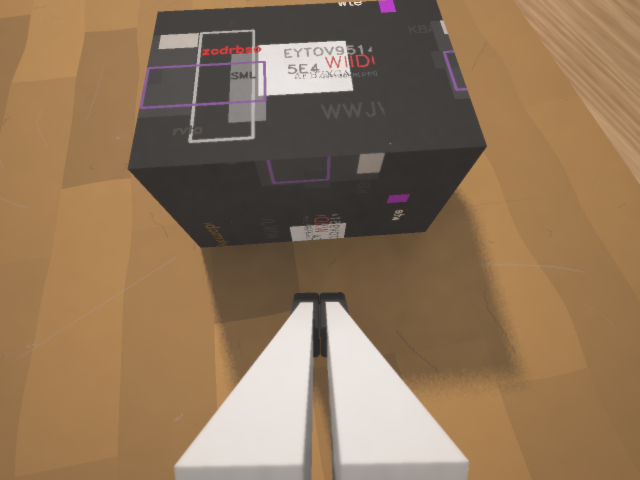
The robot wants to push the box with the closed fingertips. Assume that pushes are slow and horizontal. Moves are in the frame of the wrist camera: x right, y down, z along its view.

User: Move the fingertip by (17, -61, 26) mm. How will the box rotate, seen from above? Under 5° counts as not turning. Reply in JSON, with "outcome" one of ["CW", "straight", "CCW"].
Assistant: {"outcome": "CCW"}

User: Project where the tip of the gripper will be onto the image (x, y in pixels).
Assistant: (352, 177)

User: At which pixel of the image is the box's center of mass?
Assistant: (307, 134)

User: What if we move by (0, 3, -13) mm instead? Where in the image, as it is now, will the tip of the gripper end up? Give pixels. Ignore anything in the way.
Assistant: (319, 320)
